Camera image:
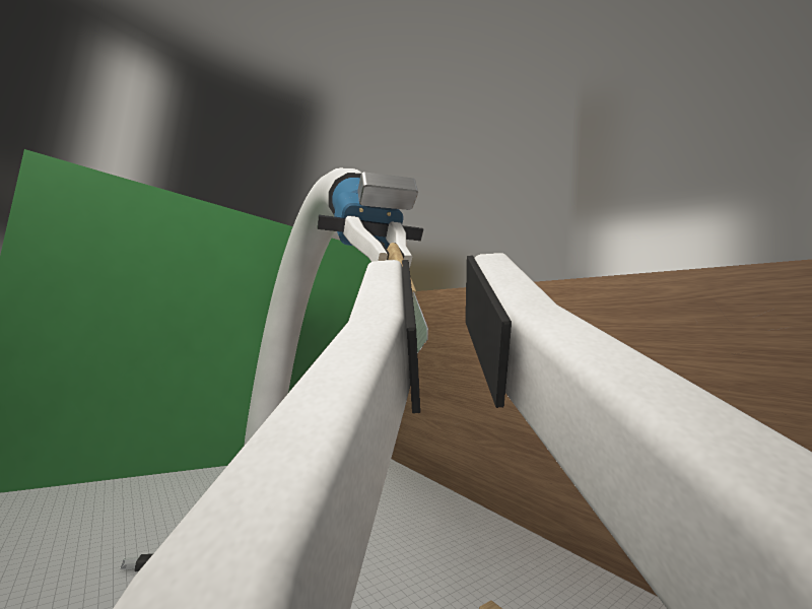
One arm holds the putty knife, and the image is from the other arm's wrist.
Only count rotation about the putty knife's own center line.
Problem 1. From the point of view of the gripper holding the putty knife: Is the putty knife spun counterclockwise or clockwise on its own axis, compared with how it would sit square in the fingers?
Counterclockwise

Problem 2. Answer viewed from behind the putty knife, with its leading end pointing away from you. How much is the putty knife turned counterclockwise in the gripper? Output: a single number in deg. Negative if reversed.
+15
